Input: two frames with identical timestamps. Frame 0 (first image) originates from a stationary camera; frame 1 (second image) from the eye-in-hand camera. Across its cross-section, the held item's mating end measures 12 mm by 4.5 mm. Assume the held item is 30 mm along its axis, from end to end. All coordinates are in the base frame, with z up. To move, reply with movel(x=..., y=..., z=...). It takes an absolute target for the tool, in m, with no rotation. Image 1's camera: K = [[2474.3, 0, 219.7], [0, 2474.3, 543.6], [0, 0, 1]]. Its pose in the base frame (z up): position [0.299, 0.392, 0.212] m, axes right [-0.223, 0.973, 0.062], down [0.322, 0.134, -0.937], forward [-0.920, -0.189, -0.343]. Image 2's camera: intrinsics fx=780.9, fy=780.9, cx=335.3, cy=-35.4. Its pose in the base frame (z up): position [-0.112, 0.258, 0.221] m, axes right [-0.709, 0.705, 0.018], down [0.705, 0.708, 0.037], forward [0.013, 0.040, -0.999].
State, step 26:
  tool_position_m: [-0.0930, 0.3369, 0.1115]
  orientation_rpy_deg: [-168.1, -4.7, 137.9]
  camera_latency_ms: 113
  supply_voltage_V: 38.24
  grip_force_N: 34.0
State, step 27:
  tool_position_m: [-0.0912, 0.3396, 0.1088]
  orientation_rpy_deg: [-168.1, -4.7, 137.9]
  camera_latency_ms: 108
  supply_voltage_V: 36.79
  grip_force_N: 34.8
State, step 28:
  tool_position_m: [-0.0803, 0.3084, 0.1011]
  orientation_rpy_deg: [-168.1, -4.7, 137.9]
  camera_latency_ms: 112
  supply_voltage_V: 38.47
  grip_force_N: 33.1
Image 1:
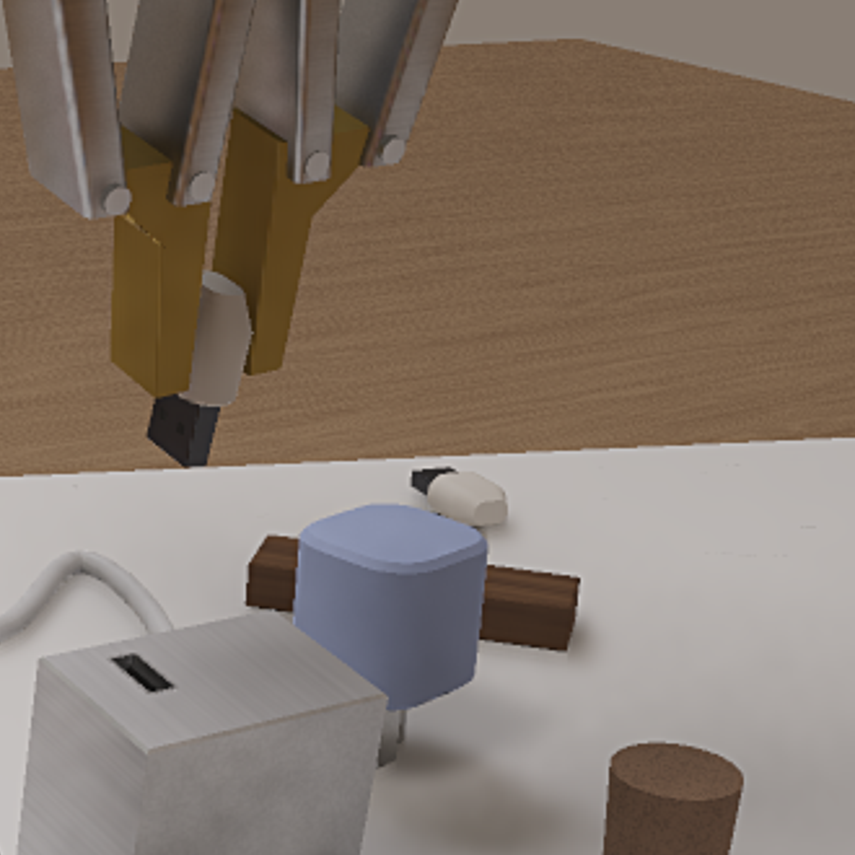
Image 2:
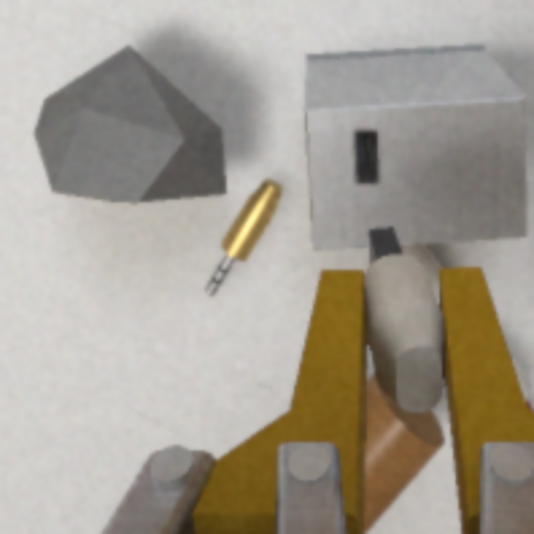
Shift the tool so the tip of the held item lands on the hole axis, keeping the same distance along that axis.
movel(x=-0.0811, y=0.3076, z=0.1012)
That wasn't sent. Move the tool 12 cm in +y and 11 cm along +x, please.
movel(x=0.0297, y=0.4284, z=0.1011)
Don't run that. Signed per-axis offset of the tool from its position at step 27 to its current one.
[0.0109, -0.0312, -0.0077]
